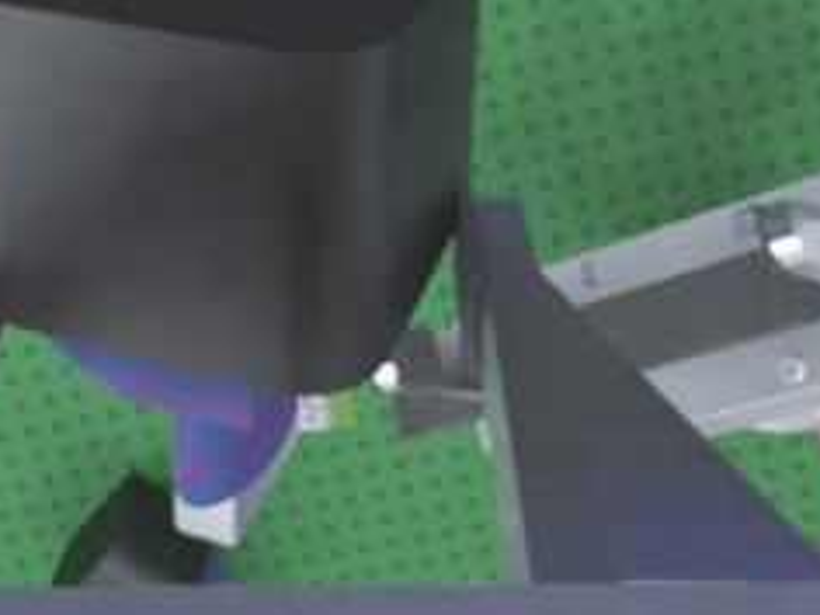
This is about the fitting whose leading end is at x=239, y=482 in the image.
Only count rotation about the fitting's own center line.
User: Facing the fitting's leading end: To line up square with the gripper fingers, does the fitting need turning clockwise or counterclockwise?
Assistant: clockwise
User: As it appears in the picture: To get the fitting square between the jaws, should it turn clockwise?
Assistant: no
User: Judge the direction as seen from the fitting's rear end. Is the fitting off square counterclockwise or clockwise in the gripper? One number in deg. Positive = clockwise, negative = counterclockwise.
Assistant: 19
